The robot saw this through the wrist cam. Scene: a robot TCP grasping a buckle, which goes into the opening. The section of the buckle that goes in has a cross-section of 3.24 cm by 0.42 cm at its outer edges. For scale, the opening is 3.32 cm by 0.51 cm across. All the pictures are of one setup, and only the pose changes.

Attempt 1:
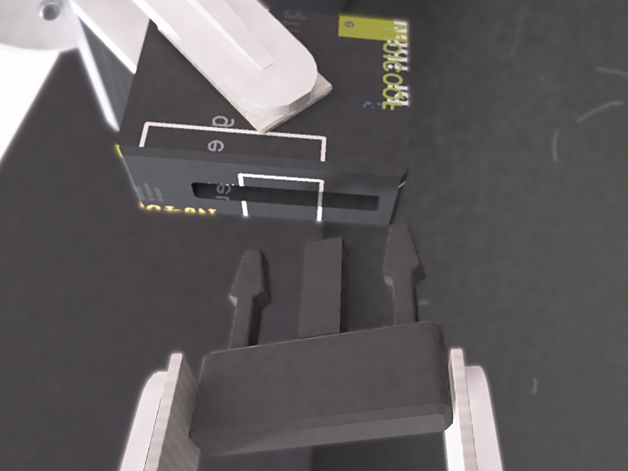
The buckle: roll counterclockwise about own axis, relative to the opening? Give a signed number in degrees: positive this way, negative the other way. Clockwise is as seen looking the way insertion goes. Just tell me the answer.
20.3

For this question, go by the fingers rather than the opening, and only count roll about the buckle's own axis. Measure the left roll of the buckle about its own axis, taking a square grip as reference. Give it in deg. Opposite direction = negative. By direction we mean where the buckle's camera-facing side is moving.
12.8

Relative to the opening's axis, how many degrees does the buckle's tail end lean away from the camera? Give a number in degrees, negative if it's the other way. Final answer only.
-12.9

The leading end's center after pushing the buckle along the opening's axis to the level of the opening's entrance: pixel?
(330, 199)

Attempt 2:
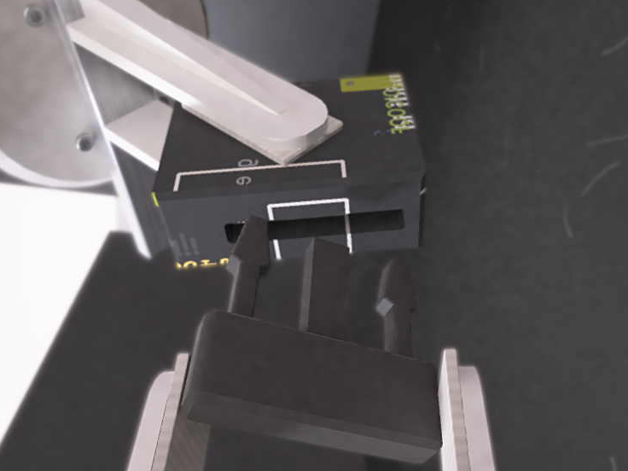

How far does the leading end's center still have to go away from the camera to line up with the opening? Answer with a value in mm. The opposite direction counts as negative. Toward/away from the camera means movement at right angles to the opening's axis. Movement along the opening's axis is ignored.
2.3

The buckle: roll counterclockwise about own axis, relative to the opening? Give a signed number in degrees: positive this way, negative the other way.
-26.4

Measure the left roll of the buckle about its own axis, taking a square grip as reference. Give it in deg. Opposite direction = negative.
-26.3

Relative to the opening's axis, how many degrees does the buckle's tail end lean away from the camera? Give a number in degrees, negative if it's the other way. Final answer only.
3.7

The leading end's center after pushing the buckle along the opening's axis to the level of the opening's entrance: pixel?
(325, 216)

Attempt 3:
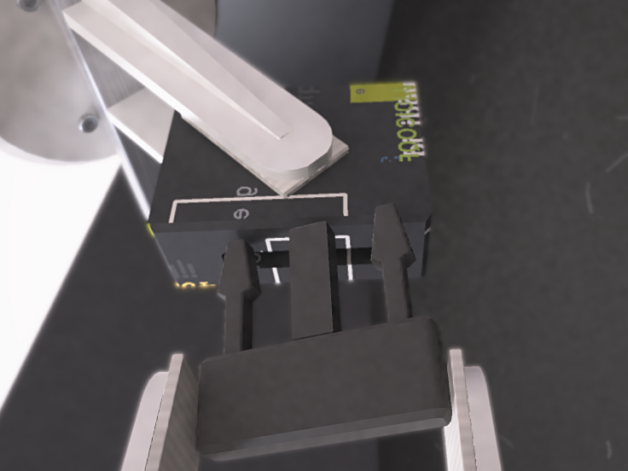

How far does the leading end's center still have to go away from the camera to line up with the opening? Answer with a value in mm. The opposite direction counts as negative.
9.6

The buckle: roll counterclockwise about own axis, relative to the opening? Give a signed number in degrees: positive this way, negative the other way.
15.9

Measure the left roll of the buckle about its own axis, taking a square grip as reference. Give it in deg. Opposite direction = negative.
15.4

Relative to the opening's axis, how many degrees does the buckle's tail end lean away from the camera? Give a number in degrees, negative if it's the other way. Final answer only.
7.0

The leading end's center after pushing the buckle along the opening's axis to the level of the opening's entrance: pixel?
(312, 223)

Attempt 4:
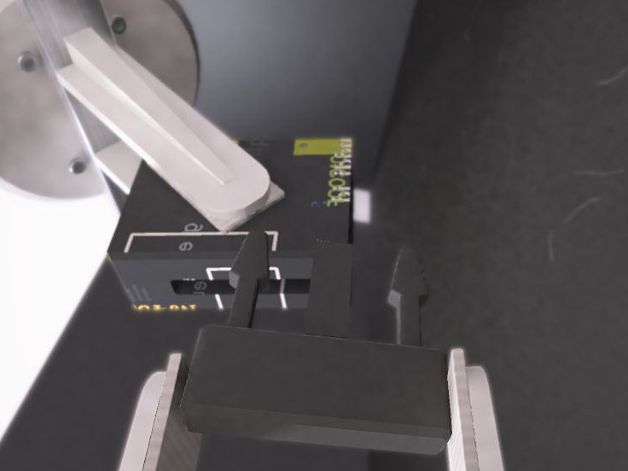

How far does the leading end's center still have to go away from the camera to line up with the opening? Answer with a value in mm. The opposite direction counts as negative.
23.3

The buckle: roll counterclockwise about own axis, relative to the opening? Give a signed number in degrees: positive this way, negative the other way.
-9.5

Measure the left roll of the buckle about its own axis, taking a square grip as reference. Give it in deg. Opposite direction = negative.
-9.6

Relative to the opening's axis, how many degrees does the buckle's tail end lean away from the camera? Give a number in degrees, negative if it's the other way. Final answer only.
-0.9

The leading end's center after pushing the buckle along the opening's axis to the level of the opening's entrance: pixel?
(335, 217)

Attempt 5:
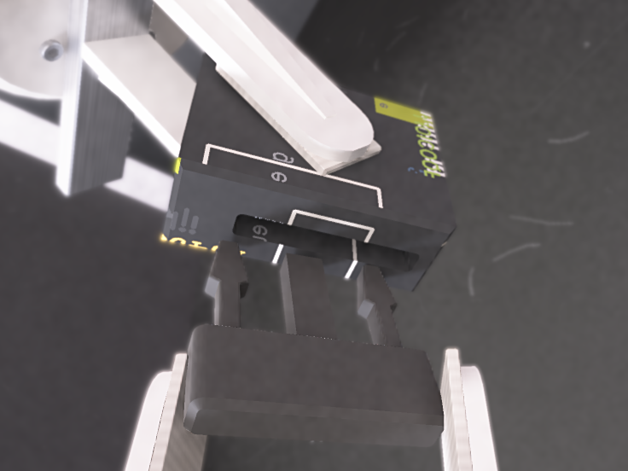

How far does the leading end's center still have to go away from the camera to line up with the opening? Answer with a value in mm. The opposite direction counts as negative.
-3.1

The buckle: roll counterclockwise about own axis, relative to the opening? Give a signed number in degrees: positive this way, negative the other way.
-0.8

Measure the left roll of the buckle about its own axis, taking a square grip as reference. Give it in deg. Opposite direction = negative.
-22.6

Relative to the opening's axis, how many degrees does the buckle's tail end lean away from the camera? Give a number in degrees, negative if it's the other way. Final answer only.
-6.7

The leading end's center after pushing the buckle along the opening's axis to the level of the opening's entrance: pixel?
(300, 256)

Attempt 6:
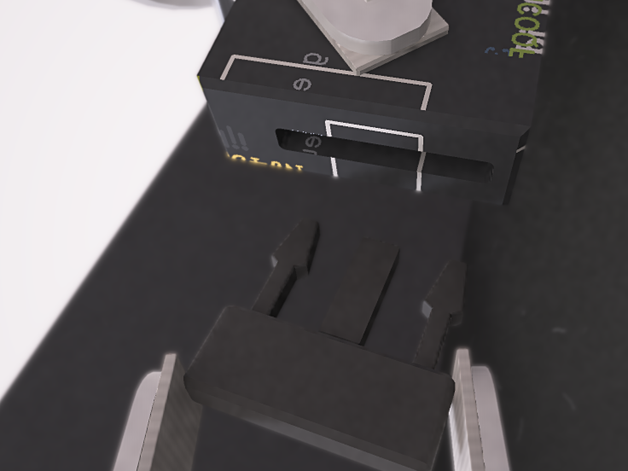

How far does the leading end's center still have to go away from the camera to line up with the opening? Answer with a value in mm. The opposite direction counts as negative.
-15.5

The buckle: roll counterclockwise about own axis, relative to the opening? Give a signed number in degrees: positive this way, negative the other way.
0.0

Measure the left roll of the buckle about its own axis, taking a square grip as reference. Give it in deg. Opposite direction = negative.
-1.2

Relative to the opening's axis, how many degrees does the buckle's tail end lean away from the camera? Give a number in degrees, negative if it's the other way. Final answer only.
-7.5

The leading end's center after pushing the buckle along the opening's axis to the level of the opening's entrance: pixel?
(391, 214)

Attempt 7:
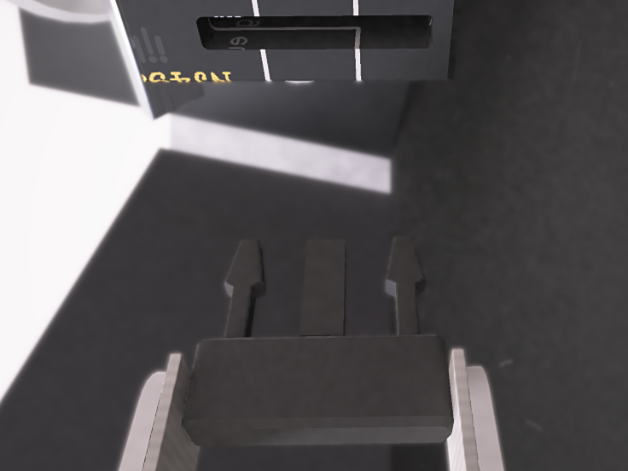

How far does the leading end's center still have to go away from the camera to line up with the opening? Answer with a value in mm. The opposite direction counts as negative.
-32.8

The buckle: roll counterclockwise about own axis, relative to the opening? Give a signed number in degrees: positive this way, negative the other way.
0.0

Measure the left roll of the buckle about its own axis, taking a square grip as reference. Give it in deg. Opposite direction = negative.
0.0

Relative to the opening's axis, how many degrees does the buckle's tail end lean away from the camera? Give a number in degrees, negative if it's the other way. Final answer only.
-0.4

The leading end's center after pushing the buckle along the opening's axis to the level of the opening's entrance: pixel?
(331, 202)

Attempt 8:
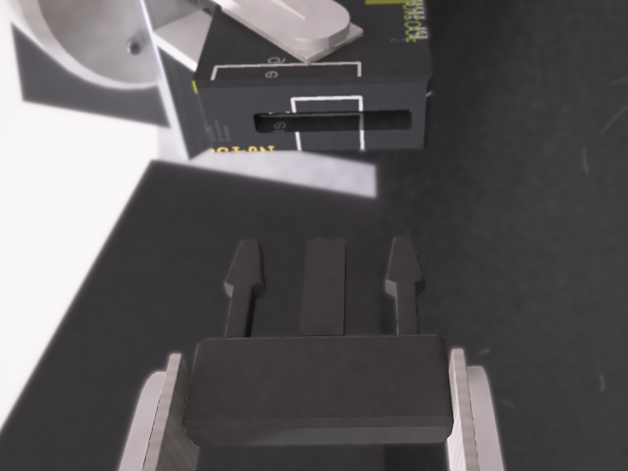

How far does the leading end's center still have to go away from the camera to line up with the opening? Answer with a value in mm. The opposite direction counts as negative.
0.0

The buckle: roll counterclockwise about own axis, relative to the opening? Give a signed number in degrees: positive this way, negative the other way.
0.0

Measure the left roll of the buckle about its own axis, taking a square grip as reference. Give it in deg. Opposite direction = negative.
0.0

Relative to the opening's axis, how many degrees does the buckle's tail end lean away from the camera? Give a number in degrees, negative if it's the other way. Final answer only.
0.0

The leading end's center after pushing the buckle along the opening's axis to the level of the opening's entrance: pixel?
(333, 121)
